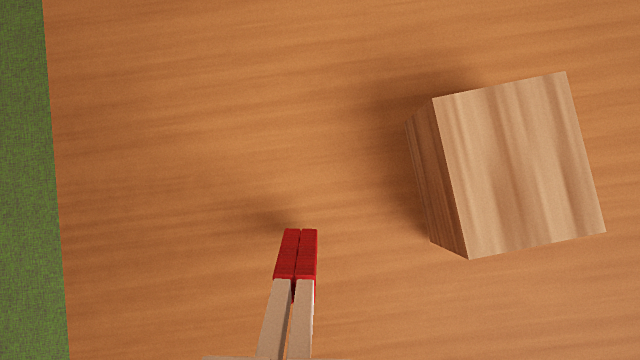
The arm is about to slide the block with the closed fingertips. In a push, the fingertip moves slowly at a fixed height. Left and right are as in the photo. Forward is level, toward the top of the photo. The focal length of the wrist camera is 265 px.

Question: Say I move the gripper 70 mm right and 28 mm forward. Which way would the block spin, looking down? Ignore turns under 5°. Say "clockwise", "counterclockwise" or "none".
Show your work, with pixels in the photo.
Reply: The push goes from (301, 240) to (450, 181).
In the photo, it goes mostly right.
The center of mass is at (488, 168). Projected to the push's height, it's at (481, 169).
The push's line passes through the center of mass.
Pushing right, through the center of mass, slides it with almost no turn.
Answer: none

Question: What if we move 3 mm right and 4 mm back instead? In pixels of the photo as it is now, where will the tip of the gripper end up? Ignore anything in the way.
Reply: (306, 248)

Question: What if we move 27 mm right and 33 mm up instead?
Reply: (372, 258)
